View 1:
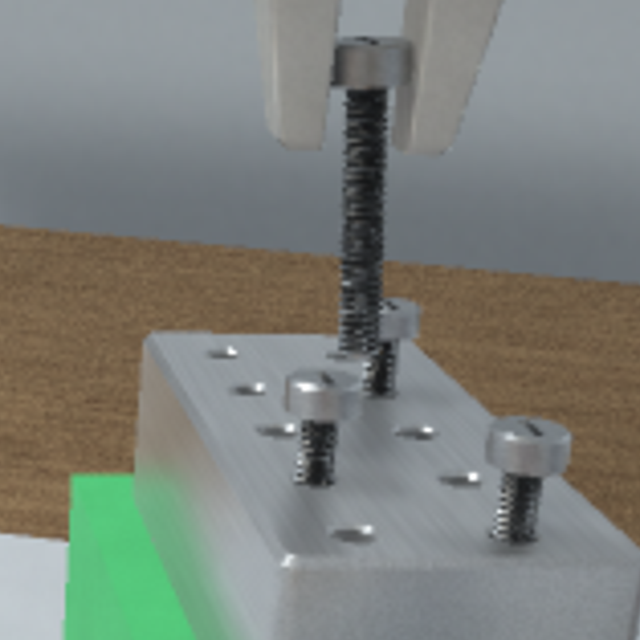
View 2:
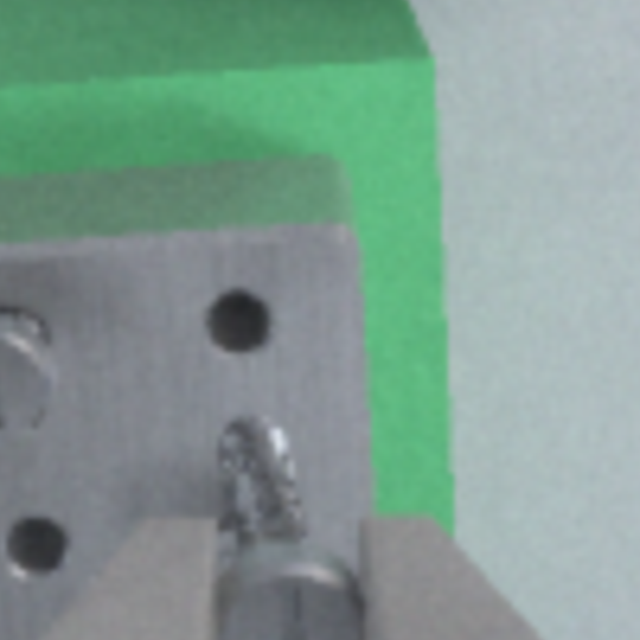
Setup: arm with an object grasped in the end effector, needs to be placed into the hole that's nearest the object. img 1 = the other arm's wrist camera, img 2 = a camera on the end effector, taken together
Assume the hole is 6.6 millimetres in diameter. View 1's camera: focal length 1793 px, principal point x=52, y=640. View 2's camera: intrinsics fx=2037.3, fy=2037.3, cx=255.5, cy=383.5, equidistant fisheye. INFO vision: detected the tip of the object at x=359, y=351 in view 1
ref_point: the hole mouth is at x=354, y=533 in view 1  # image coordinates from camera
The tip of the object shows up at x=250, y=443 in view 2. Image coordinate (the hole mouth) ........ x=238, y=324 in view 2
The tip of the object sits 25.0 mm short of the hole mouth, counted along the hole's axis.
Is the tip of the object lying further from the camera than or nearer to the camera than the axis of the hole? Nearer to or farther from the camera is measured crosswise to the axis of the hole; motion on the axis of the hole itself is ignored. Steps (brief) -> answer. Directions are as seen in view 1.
View 1: tip at x=359, y=351, hole at x=354, y=533
View 2: tip at x=250, y=443, hole at x=238, y=324
Let g be the gap along the axis, d the offset away from view 1's camera, and s the offset to the right in view 1
s ≈ -2.3 mm
In view 1 it looks 24.5 mm out along the axis: 0.94 g + 0.34 d = 24.5
In view 2 it looks 10.6 mm out along the axis: 0.29 g + 0.94 d - 0.16 s = 10.6
Solving: g = 24.9 mm, d = 3.2 mm
So: further
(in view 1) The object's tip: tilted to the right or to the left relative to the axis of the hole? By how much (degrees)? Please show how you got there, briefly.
Tip at x=359, y=351
30 mm back along its center line: x=366, y=124
If it were straight, that would be at x=386, y=124
The difference has a component of 20.7 px to the left
At about 7.86 px/mm, that's 20.7 / 7.86 = 2.6 mm
Its back end leans asin(2.6 / 30) = 5° that way, so its tip points to the right
So: 5 degrees right
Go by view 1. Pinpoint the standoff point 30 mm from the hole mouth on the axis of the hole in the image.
x=380, y=322
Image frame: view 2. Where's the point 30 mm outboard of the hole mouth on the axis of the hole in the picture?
x=231, y=426
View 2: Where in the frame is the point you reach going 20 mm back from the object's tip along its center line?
x=268, y=530
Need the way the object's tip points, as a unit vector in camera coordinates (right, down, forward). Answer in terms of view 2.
[-0.08, -0.32, 0.94]
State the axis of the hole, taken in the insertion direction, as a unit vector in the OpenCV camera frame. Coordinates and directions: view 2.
[0.01, -0.32, 0.95]
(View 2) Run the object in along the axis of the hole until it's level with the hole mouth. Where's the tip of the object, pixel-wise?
x=253, y=357
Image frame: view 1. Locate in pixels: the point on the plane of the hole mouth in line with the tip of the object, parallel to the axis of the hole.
x=338, y=524
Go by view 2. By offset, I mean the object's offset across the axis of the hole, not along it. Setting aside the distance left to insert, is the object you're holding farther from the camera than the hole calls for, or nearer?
Farther
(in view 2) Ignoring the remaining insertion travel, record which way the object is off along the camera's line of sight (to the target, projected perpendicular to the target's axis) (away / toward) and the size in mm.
Away, 3.4 mm
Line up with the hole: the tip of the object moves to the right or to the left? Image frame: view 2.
left
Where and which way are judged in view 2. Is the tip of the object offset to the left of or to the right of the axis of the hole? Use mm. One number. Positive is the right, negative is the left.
+1.7
